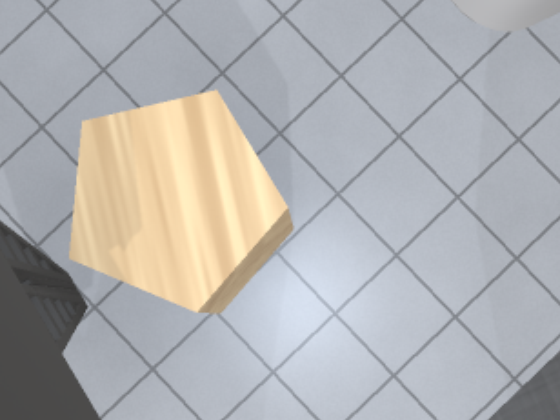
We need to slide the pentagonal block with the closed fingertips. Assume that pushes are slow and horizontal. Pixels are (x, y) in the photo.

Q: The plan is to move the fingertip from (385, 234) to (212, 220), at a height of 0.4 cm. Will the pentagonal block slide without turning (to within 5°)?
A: Yes
